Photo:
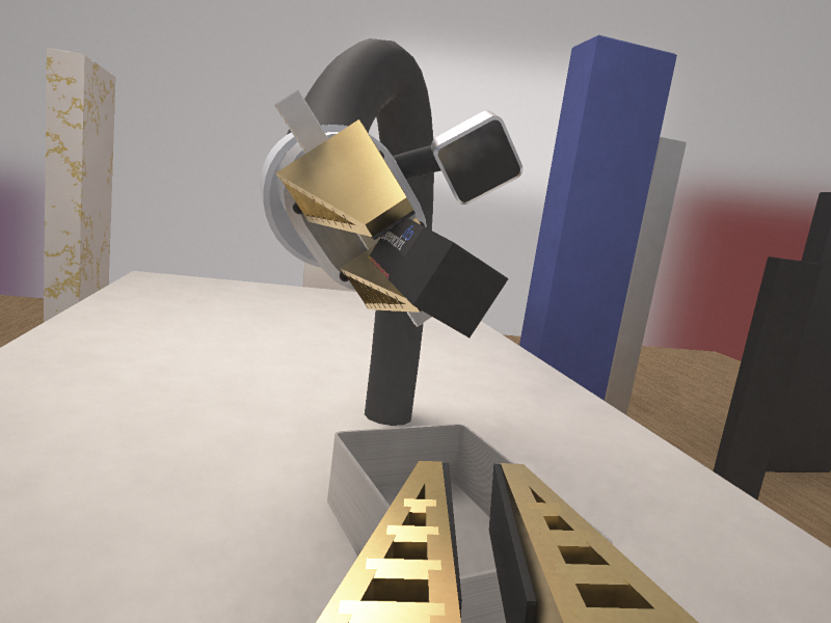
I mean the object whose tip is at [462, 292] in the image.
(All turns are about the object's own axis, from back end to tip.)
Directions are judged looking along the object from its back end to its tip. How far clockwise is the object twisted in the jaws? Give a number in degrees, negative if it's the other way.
25

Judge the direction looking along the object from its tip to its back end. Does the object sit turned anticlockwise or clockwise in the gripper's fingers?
anticlockwise

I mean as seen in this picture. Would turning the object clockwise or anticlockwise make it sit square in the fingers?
clockwise

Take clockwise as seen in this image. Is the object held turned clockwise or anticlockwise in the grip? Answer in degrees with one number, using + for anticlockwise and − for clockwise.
25
